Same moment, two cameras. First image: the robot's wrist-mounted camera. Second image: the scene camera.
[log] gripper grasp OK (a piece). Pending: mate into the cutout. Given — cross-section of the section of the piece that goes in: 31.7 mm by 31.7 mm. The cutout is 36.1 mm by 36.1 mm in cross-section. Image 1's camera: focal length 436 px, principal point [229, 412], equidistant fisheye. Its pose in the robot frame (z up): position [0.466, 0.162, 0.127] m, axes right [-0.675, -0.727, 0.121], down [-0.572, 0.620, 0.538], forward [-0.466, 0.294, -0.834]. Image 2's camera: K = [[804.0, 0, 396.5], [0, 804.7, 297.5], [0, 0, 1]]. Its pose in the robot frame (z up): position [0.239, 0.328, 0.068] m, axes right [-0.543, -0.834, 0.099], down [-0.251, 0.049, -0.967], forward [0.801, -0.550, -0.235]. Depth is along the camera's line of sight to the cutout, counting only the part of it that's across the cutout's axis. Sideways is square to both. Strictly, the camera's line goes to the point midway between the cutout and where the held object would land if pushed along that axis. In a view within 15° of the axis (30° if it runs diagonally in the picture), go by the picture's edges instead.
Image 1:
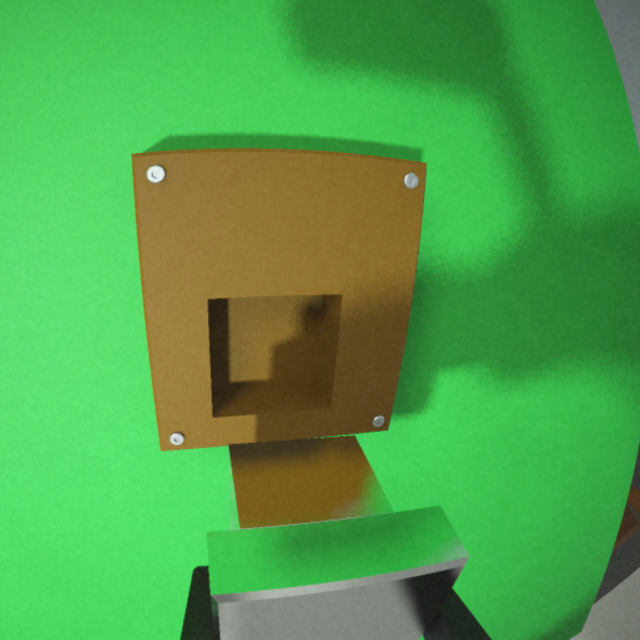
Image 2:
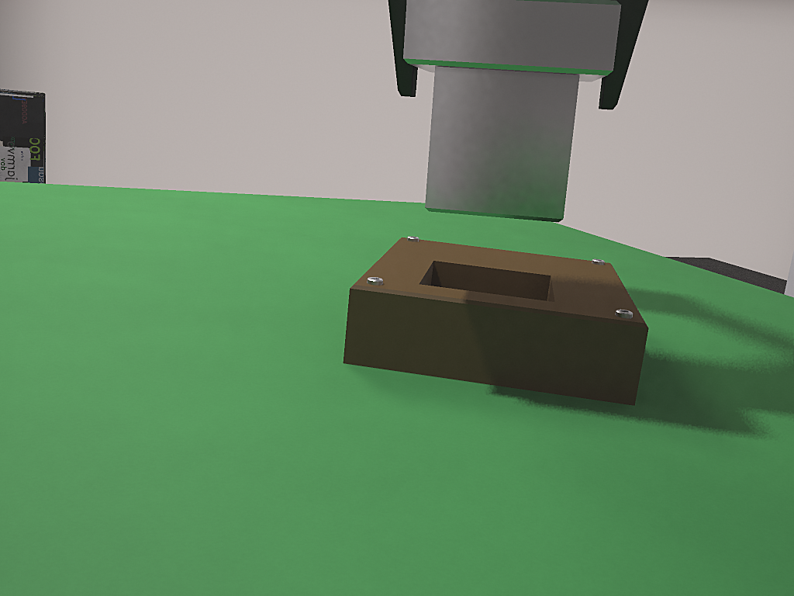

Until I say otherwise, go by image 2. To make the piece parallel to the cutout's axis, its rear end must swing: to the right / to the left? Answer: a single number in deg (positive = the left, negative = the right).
-2
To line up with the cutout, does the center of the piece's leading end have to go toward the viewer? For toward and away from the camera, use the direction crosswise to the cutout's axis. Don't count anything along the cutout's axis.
No
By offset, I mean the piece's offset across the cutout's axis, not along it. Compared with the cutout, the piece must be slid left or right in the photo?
Right
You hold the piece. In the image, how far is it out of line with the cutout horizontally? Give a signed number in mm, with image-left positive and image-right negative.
+0.7 mm
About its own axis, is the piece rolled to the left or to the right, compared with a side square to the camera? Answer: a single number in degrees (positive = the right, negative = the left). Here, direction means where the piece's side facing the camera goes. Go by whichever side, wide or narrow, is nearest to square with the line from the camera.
-1
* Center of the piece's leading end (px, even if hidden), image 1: [288, 485]
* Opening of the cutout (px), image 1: [275, 358]
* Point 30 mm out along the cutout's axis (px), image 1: [303, 417]
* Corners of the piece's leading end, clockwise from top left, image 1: [231, 444], [349, 436], [334, 517], [233, 527]
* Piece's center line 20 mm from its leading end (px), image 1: [304, 542]
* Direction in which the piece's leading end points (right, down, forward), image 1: [-0.09, -0.55, 0.83]
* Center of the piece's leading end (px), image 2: [495, 209]
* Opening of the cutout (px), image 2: [489, 279]
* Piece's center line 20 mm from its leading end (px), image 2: [503, 126]
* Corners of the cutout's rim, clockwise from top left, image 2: [433, 260], [550, 275], [554, 302], [418, 284]
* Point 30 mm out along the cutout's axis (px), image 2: [502, 174]
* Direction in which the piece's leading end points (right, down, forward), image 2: [-0.06, 0.97, 0.24]
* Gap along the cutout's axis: 23.2 mm
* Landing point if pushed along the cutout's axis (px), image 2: [483, 299]
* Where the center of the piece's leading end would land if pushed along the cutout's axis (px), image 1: [271, 434]
